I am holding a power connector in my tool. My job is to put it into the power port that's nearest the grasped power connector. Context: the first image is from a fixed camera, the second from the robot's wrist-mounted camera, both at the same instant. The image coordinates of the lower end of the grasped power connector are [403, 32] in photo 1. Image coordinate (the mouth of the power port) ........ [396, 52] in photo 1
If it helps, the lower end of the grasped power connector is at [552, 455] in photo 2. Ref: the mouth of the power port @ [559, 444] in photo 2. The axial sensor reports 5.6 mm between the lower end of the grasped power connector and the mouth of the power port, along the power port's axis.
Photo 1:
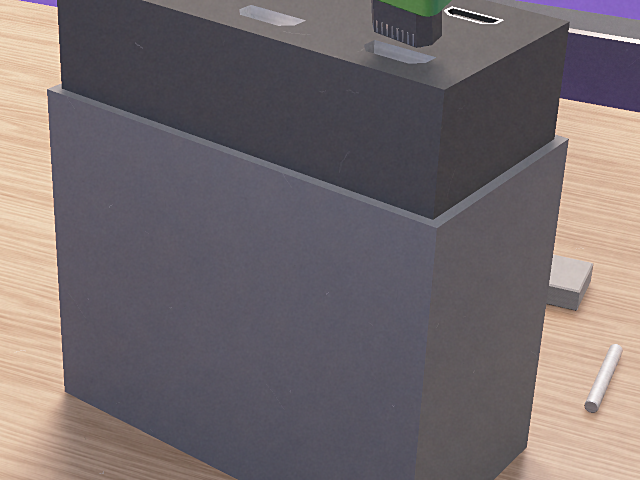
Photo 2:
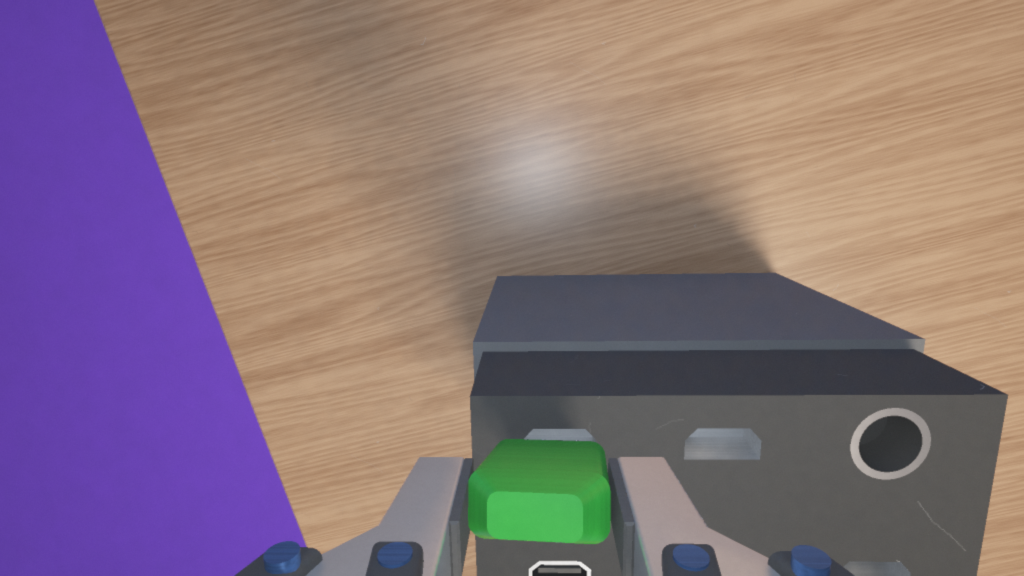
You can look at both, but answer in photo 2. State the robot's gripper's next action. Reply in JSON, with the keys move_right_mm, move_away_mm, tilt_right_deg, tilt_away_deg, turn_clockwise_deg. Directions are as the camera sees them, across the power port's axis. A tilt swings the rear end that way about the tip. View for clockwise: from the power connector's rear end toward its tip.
{"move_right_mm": 1.7, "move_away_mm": 0.0, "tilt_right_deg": 4, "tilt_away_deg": 17, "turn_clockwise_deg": 0}

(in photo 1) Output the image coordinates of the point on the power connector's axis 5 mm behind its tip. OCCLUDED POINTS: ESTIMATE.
[403, 16]

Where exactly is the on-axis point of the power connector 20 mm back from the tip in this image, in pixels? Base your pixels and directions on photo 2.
[546, 475]

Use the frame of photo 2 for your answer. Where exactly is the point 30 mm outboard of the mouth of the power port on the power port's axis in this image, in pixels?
[565, 517]

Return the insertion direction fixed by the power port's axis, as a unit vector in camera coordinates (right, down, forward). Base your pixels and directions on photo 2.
[0.04, -0.21, 0.98]

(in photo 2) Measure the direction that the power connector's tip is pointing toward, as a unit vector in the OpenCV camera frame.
[0.13, 0.08, 0.99]

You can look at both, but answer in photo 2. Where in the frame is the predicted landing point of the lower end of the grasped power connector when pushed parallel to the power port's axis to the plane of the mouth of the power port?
[552, 444]

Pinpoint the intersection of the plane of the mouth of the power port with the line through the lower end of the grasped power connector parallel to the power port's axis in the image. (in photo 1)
[402, 54]

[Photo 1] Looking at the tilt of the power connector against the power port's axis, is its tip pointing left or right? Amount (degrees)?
5° right

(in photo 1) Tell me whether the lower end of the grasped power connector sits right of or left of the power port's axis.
Right

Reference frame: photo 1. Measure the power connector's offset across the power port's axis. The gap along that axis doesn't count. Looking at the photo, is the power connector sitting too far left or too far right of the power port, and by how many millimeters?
Too far right, 1 mm
